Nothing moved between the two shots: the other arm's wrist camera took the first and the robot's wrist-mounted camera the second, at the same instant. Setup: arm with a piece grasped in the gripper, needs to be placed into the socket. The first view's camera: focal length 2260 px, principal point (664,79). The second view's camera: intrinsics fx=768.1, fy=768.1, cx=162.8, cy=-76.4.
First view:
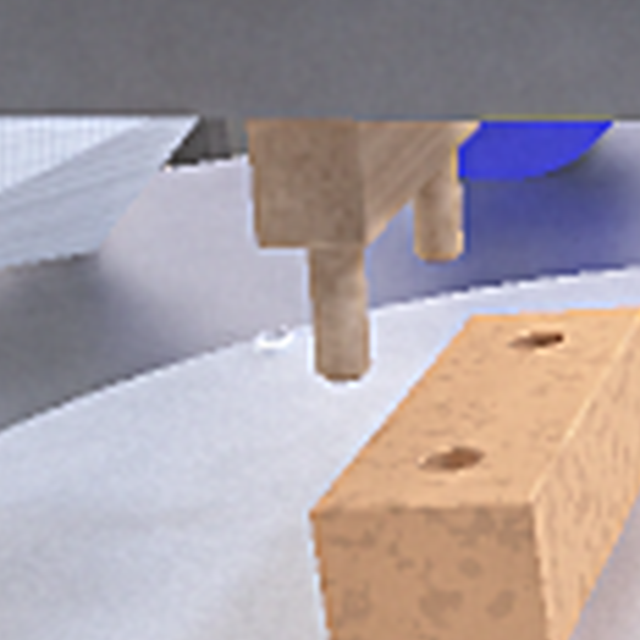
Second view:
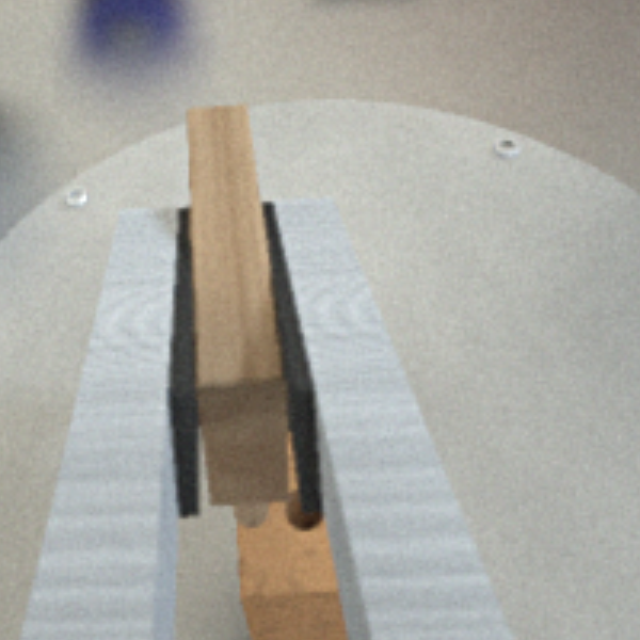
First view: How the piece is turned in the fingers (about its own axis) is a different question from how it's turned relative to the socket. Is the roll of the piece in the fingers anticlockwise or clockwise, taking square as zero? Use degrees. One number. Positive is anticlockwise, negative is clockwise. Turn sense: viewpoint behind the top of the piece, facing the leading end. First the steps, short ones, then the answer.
Across its leading end, its midline runs from (371,311) to (419,312)
Square in the fingers, that would run from (371,311) to (419,312)
So it's rolled about 0°
Answer: 0
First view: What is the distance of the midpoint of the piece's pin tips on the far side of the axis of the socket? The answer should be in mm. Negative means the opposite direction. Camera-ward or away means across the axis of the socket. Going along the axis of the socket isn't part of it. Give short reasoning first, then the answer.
The first view: leading end at (395,311), socket at (496,395)
The second view: leading end at (240,389), socket at (289,396)
Let g be the gap along the axis, d the offset away from the first view's camera, and s the offset to the right in the first view
s ≈ -8.2 mm
In the first view it looks 9.0 mm out along the axis: 0.95 g + 0.32 d + 0.01 s = 9.0
In the second view it looks 1.7 mm out along the axis: 0.54 g + 0.81 d + 0.22 s = 1.7
Solving: g = 10.4 mm, d = -2.6 mm
Answer: -2.6
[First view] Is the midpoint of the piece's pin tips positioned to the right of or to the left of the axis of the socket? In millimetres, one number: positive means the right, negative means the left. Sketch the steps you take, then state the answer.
Leading end at (395,311), socket at (496,395)
Gap along the axis ≈ 10.4 mm
Pushed straight in, it lands at (410,417)
Its miss has a component of 87.6 px to the left
Scale that way ≈ 10.66 px/mm
Offset = 87.6 / 10.66 = 8.2 mm
Answer: -8.2
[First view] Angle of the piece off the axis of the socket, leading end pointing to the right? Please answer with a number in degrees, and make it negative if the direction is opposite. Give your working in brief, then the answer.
Leading end at (395,311)
10 mm back along its center line: (388,208)
If it were straight, that would be at (380,207)
The difference has a component of 8.2 px to the right
At about 10.99 px/mm, that's 8.2 / 10.99 = 0.7 mm
Its top leans asin(0.7 / 10) = 4° that way, so its leading end points to the left
Answer: -4
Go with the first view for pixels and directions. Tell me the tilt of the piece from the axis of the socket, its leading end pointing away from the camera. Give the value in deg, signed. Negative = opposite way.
3
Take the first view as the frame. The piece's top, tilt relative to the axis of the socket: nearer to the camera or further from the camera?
nearer
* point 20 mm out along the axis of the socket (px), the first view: (468,192)
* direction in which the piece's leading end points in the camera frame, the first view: [0.03, 0.97, 0.23]
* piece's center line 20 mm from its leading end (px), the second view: (233,301)
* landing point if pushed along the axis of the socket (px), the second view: (249,431)
